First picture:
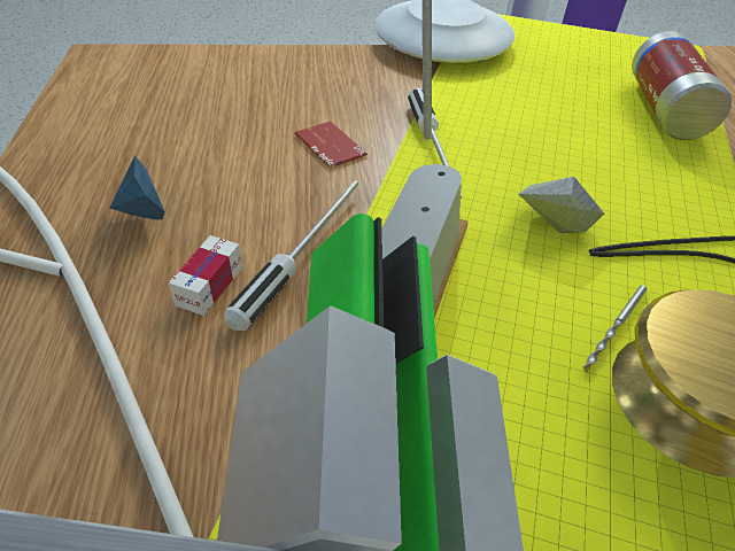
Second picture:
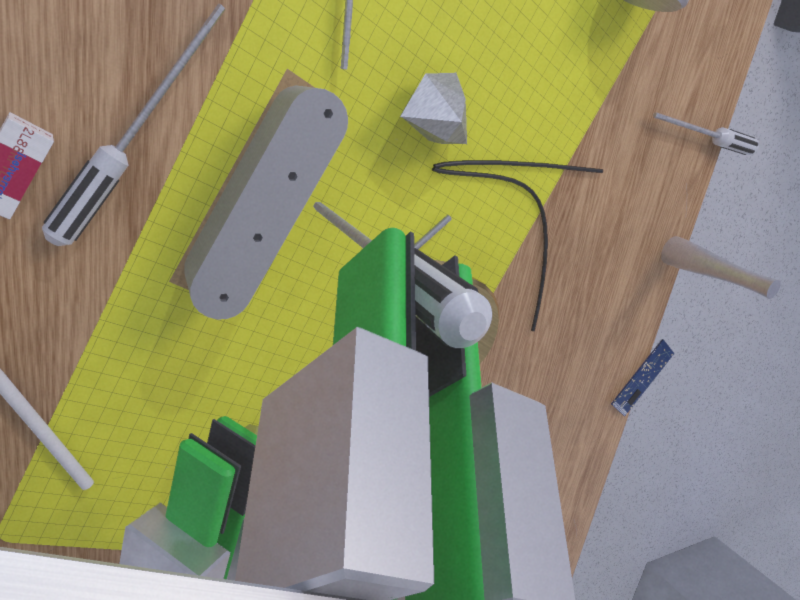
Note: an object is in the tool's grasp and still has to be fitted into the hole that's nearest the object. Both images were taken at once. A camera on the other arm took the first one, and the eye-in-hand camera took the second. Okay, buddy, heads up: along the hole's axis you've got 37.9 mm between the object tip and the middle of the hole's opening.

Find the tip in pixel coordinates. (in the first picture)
[427, 138]
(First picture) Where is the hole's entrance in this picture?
[425, 209]
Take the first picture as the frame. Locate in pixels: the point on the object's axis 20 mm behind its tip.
[427, 89]
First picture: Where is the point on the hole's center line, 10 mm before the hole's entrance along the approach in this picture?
[425, 190]
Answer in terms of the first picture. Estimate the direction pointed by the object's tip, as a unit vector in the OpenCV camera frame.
[0.08, 0.72, 0.69]
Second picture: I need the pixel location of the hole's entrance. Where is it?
[292, 176]
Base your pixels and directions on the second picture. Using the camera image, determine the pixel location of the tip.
[317, 205]
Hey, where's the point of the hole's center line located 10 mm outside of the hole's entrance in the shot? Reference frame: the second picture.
[298, 180]
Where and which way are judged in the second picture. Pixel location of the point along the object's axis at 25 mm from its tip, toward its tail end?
[338, 221]
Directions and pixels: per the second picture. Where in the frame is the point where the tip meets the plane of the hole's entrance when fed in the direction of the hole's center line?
[293, 187]
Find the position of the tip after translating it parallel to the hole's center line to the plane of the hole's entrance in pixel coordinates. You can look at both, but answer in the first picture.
[428, 215]
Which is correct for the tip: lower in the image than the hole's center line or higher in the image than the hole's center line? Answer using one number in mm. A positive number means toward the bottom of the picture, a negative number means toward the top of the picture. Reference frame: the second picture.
4.3
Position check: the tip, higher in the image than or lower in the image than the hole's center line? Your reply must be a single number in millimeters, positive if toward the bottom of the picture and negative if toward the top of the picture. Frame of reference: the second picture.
4.3
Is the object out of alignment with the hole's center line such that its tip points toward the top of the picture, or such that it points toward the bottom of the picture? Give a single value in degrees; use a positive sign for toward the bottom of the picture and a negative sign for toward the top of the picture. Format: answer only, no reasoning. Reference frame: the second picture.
0
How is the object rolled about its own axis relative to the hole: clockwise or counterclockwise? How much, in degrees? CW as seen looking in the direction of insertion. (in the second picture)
Unclear from this view: somewhere between 9° clockwise and 21° counterclockwise. A closer look or another angle would help.
